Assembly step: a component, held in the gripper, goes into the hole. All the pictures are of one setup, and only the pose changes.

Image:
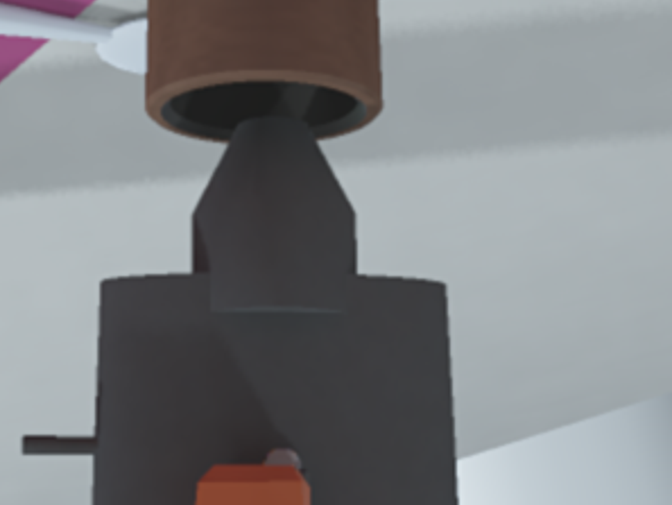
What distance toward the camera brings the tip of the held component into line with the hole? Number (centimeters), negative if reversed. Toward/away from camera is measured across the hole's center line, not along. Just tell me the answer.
0.3
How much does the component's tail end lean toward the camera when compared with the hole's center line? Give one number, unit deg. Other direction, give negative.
0.0
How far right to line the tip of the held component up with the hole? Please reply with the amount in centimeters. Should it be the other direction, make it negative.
-0.1
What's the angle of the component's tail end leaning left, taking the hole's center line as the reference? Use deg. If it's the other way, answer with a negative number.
0.0
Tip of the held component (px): (272, 127)

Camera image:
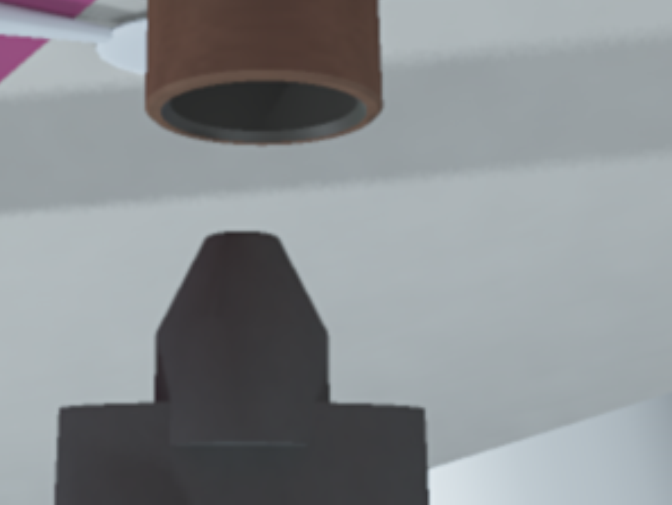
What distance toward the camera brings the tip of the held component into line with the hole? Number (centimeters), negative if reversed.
0.1
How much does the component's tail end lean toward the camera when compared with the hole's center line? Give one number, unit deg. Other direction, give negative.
0.5
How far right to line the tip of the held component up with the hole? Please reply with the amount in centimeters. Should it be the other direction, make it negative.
0.2
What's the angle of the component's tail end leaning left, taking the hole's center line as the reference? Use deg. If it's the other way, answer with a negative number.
0.1
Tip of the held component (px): (242, 239)

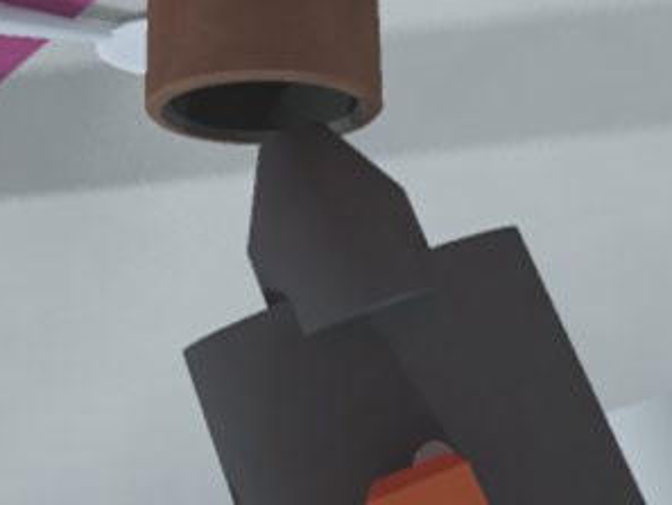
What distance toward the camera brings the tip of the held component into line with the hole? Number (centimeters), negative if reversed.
0.0
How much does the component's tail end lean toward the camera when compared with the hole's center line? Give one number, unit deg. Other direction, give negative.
3.5
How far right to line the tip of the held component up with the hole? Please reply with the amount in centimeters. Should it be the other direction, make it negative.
-0.2
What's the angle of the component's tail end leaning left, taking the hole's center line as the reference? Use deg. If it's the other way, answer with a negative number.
-20.1
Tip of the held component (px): (292, 139)

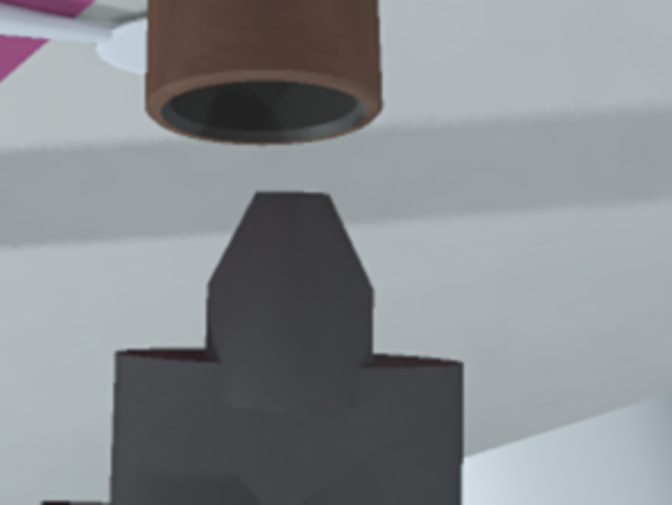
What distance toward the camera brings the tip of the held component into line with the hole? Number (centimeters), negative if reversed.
0.2
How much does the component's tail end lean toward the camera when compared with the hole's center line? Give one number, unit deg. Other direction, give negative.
-16.3
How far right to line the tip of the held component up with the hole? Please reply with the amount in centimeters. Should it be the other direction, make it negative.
-0.2
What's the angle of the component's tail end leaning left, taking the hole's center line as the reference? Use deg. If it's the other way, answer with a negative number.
2.0
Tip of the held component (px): (292, 192)

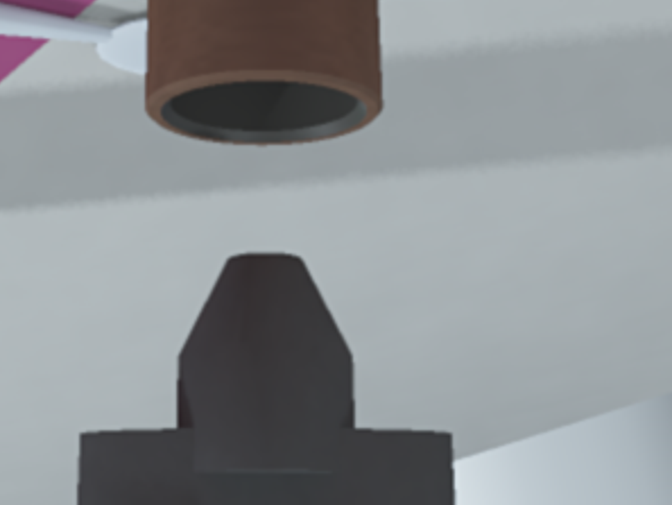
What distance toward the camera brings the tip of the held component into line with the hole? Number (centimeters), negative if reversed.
0.0
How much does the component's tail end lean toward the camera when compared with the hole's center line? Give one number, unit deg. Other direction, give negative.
0.0
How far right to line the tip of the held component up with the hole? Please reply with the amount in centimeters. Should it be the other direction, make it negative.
0.0
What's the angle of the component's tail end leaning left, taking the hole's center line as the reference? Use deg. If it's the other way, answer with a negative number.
0.0
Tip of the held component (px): (264, 260)

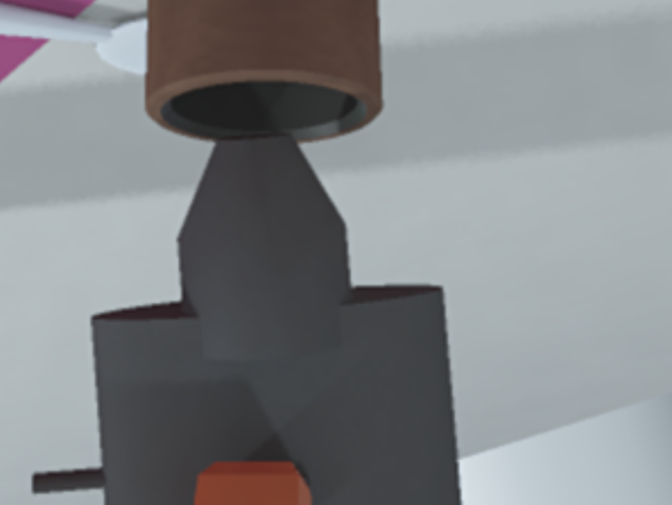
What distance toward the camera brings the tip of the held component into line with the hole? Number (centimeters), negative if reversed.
-0.3
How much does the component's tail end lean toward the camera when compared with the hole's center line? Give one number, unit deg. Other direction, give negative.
-20.2
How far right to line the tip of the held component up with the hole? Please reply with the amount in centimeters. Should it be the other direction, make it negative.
0.1
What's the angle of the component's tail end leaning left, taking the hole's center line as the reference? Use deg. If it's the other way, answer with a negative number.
-4.3
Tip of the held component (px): (254, 136)

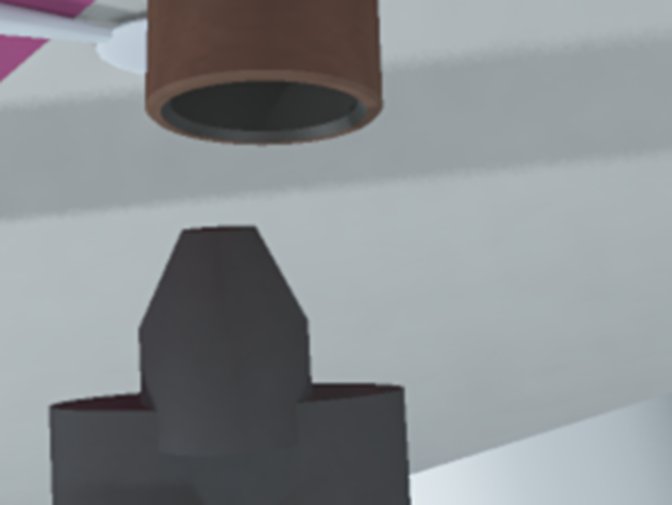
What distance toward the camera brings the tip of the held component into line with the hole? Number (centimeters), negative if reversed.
0.0
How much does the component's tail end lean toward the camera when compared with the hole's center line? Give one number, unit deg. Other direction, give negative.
-16.8
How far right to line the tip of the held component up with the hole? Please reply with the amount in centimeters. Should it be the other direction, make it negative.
0.4
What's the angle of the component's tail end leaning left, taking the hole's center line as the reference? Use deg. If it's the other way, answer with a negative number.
-2.8
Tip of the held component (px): (218, 228)
